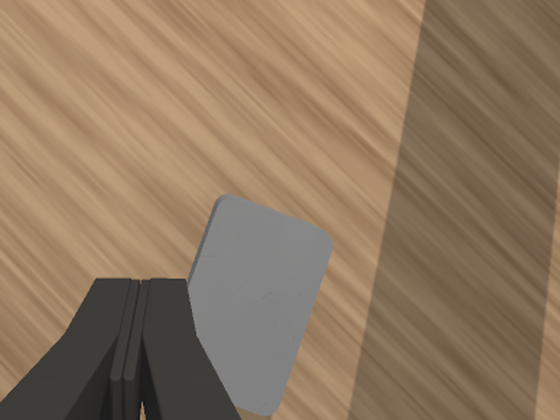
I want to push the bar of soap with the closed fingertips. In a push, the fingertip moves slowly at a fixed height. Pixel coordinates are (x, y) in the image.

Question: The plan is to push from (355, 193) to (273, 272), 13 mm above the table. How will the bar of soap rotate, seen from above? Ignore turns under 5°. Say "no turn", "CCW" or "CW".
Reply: no turn
